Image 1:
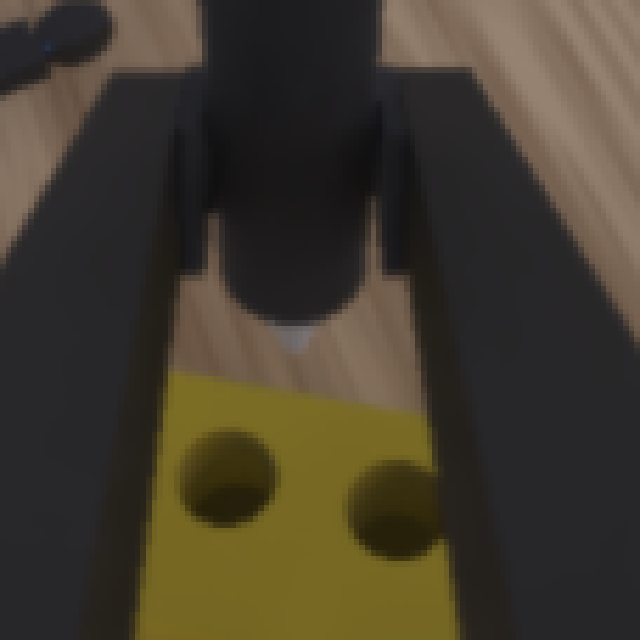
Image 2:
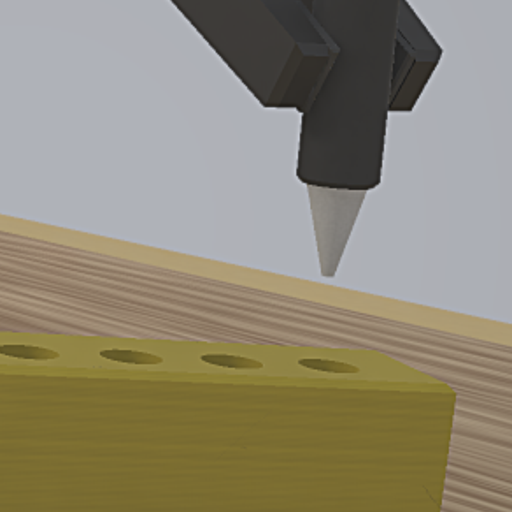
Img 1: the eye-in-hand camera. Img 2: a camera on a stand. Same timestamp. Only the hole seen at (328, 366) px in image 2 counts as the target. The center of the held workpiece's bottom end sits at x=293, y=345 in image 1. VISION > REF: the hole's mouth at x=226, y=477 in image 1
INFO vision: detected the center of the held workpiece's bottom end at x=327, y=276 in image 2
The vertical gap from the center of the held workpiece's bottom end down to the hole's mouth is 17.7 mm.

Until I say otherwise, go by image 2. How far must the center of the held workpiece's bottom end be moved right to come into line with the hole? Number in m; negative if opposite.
0.0022
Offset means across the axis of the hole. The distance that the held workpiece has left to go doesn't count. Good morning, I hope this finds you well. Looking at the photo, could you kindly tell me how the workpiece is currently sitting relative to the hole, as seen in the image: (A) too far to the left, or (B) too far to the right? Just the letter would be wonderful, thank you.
A
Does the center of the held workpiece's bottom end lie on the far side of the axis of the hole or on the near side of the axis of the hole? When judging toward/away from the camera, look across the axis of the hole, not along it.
near side
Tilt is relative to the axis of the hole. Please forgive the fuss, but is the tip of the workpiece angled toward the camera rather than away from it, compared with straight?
No
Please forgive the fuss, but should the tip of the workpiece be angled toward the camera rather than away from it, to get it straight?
Yes
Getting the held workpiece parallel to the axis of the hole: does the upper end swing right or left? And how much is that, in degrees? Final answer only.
right, 1.1 degrees
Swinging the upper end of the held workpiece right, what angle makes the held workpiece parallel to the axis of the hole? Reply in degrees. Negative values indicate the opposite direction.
1.1
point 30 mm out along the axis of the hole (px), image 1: x=201, y=353
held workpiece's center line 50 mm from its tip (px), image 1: x=291, y=44
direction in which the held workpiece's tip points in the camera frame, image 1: [0.02, 0.64, 0.76]
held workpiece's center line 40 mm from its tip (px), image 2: x=351, y=45
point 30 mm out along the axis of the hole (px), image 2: x=349, y=202
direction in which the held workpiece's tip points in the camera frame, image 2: [-0.07, 0.99, 0.15]
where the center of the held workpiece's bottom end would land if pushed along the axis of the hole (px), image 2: x=315, y=375
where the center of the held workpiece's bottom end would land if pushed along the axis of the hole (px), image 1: x=301, y=417
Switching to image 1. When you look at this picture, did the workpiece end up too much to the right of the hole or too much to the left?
right
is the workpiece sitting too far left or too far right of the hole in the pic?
too far right
